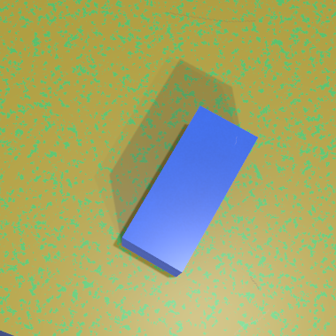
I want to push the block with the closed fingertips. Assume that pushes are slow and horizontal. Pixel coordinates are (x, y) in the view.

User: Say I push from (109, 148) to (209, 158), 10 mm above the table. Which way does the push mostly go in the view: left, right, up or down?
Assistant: right

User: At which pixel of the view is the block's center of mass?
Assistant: (187, 193)

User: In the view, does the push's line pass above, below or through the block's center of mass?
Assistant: Above it

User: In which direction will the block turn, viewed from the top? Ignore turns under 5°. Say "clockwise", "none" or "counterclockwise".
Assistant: clockwise
